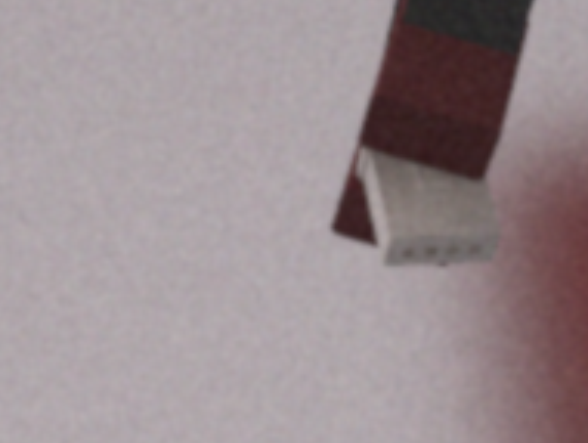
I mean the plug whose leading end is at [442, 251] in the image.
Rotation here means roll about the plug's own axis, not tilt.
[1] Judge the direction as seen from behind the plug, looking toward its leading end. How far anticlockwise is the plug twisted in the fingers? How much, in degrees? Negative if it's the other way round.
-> -4
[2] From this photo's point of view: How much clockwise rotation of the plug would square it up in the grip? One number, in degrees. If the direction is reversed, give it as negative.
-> 4
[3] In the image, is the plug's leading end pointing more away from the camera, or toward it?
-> toward
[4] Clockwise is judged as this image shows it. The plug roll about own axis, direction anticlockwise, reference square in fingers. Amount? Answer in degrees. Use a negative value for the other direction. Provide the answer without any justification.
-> 4
